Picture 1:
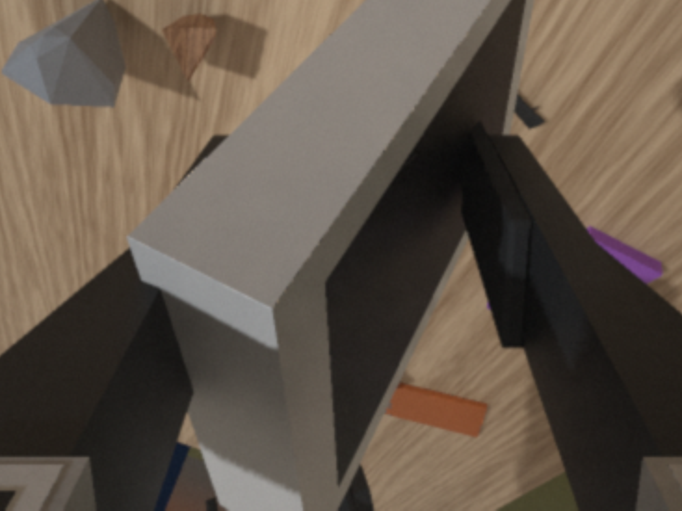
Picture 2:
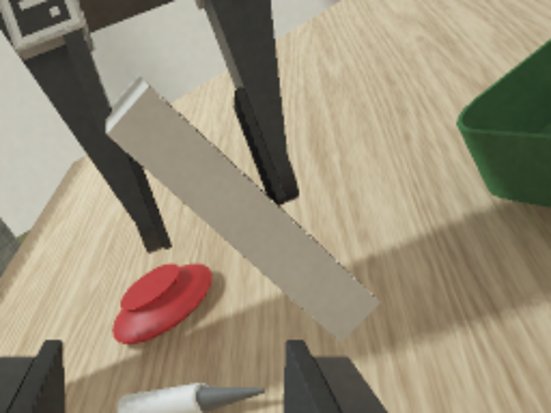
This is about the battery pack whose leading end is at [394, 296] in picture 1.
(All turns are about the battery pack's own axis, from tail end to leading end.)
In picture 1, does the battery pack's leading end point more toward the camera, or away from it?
Away

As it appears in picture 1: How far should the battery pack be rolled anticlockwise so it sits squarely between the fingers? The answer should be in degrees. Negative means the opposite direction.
+28

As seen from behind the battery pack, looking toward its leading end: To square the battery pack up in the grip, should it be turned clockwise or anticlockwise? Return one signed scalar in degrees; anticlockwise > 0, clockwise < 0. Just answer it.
+28
